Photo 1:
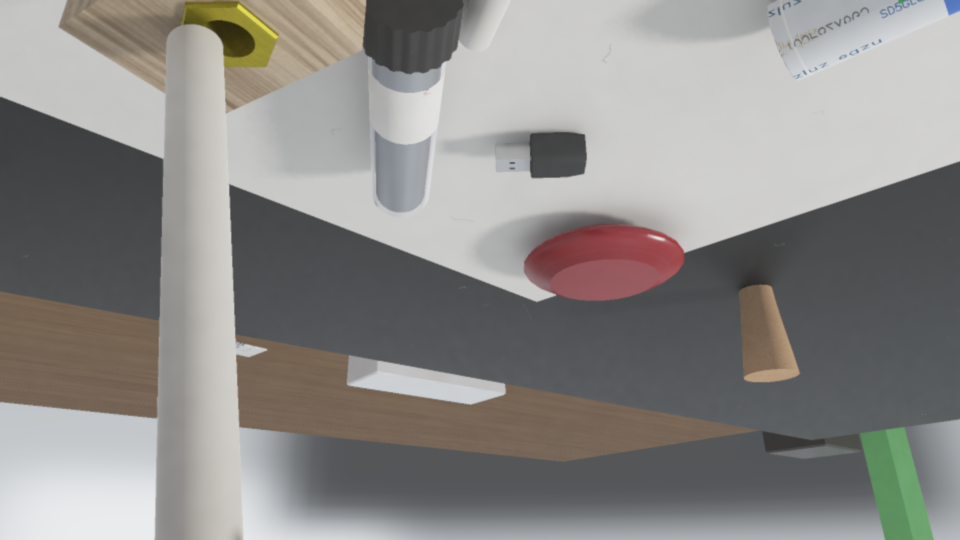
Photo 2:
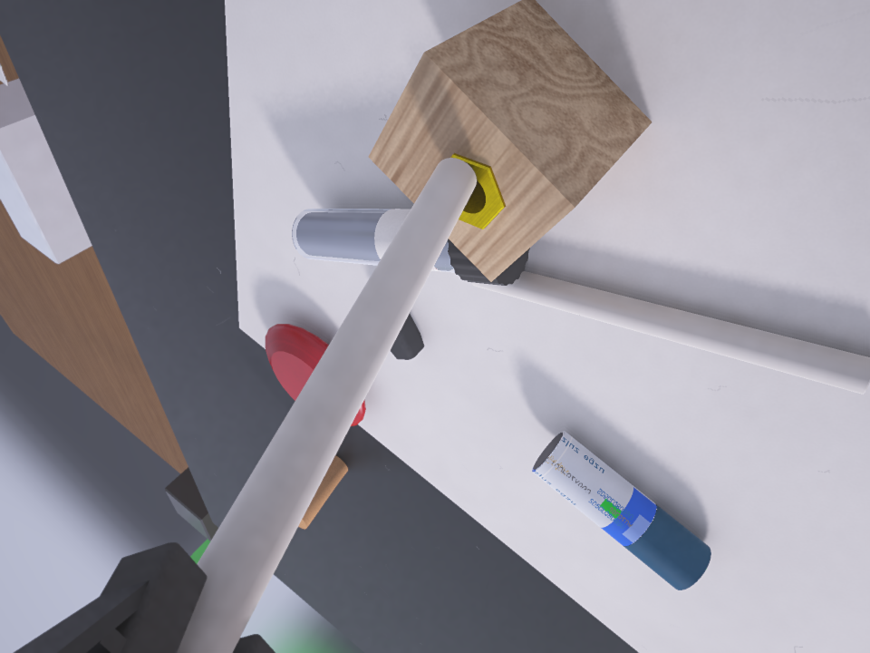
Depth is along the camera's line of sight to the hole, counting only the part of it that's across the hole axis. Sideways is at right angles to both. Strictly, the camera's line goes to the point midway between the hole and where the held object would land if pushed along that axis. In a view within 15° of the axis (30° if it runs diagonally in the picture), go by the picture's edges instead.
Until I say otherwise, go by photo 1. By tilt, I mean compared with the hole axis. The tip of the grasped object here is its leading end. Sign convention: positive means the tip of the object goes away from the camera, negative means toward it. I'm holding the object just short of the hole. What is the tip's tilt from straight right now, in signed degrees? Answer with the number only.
13

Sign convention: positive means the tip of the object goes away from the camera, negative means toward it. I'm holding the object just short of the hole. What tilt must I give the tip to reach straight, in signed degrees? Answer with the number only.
-13

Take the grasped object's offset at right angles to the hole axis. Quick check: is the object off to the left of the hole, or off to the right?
It's off to the left.

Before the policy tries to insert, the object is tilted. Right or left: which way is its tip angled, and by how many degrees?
Left, 8 degrees
